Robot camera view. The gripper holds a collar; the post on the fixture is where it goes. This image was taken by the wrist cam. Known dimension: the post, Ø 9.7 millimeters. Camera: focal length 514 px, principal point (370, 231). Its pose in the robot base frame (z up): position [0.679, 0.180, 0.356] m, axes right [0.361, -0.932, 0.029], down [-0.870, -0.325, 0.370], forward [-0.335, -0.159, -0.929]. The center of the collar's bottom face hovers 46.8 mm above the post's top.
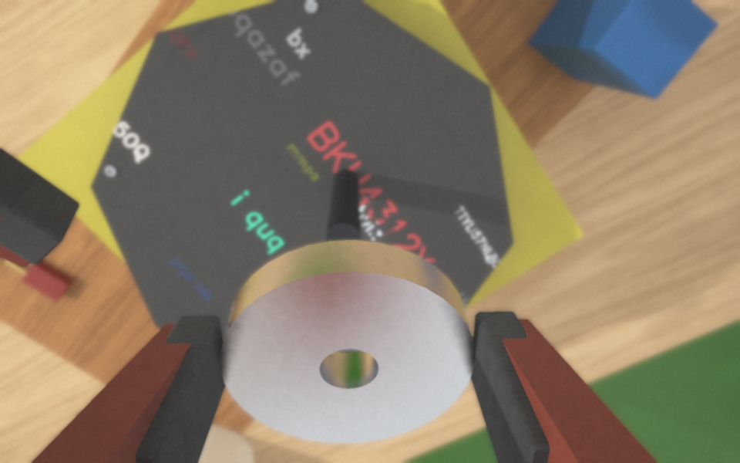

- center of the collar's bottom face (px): (348, 334)
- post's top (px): (343, 239)
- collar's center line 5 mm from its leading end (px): (348, 354)
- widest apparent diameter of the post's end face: 35 px
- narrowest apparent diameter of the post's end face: 32 px
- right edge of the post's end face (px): (361, 240)
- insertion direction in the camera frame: [-0.03, -0.37, 0.93]
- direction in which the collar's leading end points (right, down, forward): [-0.05, -0.57, 0.82]
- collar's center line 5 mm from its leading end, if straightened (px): (348, 349)
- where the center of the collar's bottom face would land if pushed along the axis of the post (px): (350, 239)
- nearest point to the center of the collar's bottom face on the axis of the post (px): (338, 334)

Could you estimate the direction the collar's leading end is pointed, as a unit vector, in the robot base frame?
[0.21, 0.10, -0.97]

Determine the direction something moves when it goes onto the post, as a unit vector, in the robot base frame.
[0.00, 0.00, -1.00]

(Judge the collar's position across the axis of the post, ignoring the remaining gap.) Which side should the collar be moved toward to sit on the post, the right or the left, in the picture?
left

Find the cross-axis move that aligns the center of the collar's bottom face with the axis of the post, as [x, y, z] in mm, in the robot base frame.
[-0.8, 1.7, 0.0]

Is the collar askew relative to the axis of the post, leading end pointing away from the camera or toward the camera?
toward

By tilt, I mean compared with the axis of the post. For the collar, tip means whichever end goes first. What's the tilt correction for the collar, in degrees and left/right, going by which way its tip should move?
2° right

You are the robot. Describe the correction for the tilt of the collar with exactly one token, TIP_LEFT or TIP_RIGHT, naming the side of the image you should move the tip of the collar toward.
TIP_RIGHT

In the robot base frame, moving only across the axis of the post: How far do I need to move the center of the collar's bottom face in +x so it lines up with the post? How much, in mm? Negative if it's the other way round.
-1
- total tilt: 13°
